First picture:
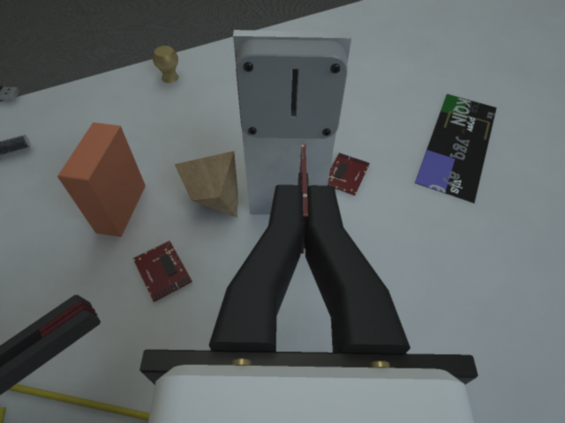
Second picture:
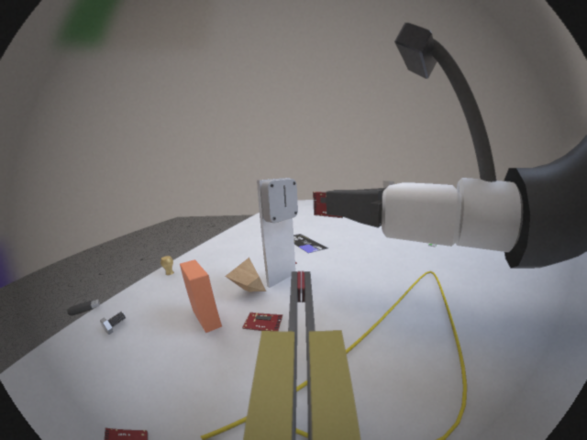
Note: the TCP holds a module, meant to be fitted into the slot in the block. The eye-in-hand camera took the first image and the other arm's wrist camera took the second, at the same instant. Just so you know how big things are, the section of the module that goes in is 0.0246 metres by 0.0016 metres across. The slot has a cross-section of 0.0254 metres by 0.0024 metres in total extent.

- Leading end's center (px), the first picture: (301, 165)
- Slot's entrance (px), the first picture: (294, 94)
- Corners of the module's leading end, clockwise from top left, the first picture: (301, 143), (305, 143), (302, 185), (298, 185)
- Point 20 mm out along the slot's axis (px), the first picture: (294, 125)
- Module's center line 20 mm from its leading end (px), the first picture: (302, 205)
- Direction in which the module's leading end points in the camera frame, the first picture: [0.01, -0.81, 0.59]
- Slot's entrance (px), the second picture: (285, 196)
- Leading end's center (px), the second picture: (313, 203)
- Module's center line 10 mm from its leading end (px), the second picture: (321, 204)
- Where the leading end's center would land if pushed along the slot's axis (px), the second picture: (287, 202)
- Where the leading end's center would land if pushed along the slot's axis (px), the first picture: (300, 106)

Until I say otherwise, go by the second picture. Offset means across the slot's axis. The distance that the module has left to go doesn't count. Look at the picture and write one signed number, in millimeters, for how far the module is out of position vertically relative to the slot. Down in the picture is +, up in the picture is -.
+6 mm

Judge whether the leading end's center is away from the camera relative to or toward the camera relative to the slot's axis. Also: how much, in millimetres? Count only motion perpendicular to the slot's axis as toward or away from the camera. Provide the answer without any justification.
4 mm away

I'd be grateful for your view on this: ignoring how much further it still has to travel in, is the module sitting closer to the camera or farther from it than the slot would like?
farther

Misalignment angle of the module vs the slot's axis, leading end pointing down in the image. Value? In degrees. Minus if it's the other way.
0
